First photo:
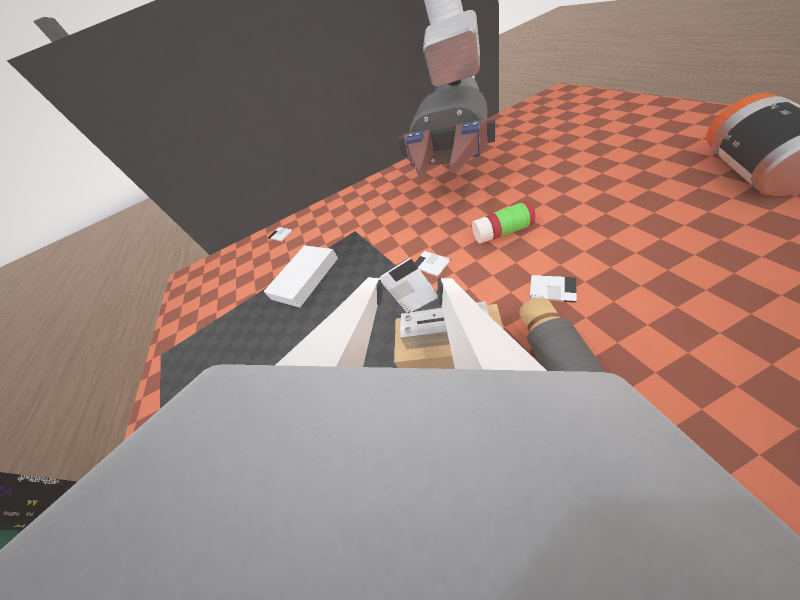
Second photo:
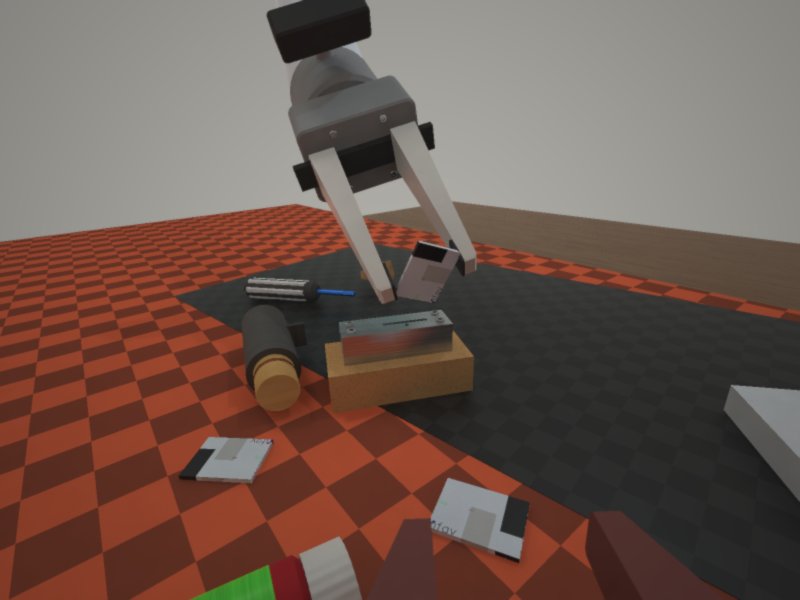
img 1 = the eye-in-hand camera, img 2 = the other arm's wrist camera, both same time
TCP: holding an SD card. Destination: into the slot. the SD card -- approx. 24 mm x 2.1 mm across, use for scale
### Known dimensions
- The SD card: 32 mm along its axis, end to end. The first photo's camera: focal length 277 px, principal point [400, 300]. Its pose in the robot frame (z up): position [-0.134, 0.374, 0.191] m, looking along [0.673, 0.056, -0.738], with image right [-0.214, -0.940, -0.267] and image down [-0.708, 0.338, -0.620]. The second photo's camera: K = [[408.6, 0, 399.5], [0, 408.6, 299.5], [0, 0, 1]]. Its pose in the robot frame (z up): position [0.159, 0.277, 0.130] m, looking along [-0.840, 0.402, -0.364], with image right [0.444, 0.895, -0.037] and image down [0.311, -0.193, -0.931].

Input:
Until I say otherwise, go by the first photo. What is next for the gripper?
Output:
Tilt the SD card's rear end 18° to the right and 20° toward the viewer, pivoting on its bottom. Turn it 6° clockwise, as seen from its rear end. Shift the SD card 4.0 mm to the right and 4.1 mm toward the viewer. Then guide it straight in.

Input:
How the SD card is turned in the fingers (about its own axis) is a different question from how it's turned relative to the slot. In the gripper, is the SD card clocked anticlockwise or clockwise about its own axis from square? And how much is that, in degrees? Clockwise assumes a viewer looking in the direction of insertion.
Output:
clockwise, 1°
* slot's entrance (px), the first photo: [434, 320]
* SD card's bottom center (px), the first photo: [423, 304]
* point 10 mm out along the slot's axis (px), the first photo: [431, 311]
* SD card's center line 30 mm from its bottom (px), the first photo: [396, 270]
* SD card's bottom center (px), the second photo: [414, 298]
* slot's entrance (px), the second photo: [405, 321]
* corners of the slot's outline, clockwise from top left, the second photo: [382, 323], [426, 318], [427, 320], [383, 325]
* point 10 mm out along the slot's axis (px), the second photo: [404, 304]
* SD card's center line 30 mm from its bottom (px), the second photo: [438, 250]
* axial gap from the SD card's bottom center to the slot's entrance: 14.3 mm
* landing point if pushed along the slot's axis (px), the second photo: [415, 323]
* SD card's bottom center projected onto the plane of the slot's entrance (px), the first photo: [427, 317]

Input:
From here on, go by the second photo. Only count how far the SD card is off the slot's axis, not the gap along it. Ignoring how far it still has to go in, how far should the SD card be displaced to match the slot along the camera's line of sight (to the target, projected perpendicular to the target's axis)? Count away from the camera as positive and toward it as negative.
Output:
+2.0 mm

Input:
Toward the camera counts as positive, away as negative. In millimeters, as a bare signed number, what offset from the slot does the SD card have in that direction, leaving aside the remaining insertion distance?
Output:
2.0
